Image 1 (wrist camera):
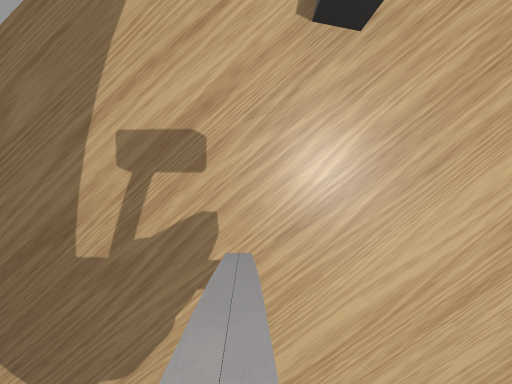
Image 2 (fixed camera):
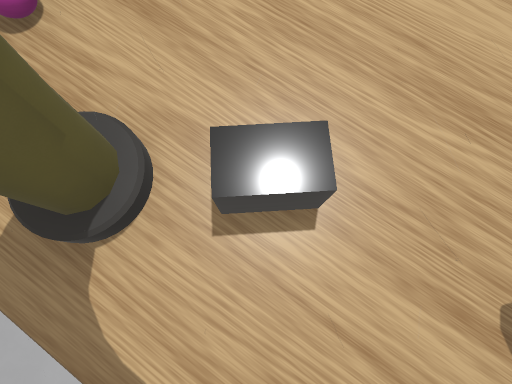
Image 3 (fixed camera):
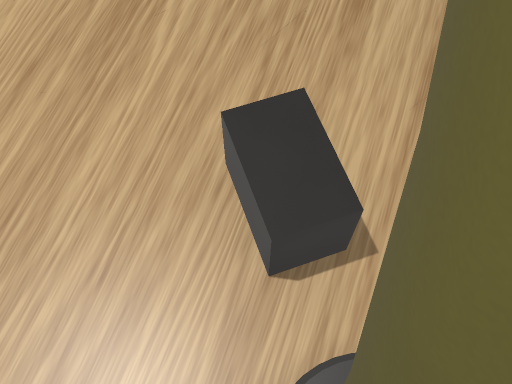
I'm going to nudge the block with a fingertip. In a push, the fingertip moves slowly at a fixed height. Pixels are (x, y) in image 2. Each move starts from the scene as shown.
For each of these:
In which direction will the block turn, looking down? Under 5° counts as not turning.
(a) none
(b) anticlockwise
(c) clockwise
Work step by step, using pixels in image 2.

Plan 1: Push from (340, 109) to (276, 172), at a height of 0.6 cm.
Center of mass: (269, 171)
The line of the push goes through the center of mass.
The fingertip meets that side 48° from head-on, so it slides along it, and the force ends up left of the center of mass.
That turns it clockwise.
Answer: c

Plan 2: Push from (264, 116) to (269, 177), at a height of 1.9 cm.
Center of mass: (269, 171)
The line of the push goes through the center of mass.
That leaves almost no lever to turn it.
Answer: a

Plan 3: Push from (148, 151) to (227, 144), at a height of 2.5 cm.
Center of mass: (269, 171)
Looking along the push, its line passes 2.1 cm left of the center of mass.
Pushing on the left turns it clockwise.
Answer: c

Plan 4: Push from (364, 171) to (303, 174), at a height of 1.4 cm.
Center of mass: (269, 171)
The line of the push goes through the center of mass.
That leaves almost no lever to turn it.
Answer: a
